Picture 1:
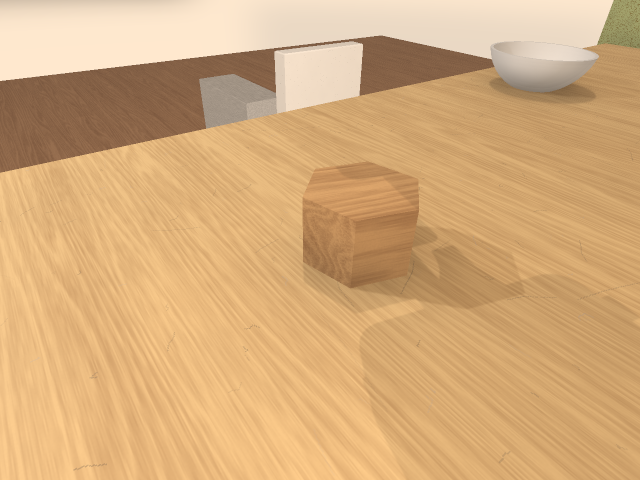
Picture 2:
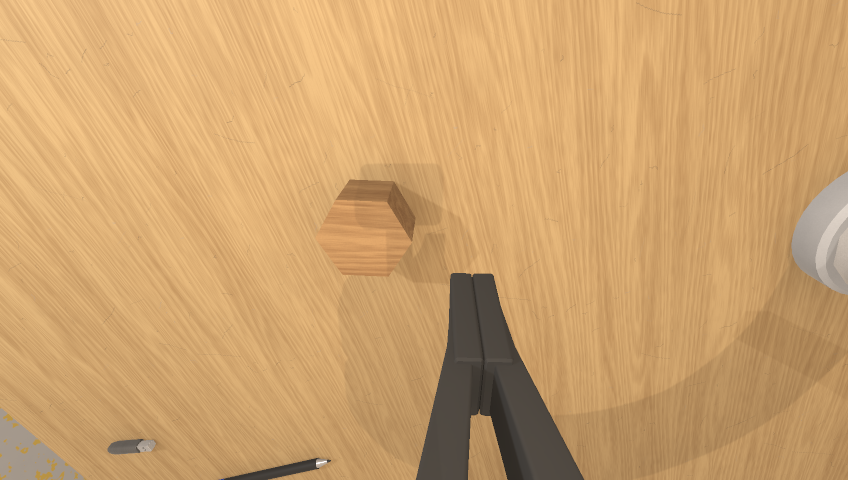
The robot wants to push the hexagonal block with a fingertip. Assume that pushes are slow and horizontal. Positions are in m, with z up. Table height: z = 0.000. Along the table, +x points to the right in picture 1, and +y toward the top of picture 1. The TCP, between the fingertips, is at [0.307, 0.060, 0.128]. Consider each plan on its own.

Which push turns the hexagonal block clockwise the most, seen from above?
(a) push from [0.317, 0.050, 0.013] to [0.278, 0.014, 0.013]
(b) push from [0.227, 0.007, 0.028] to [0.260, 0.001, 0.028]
(a)
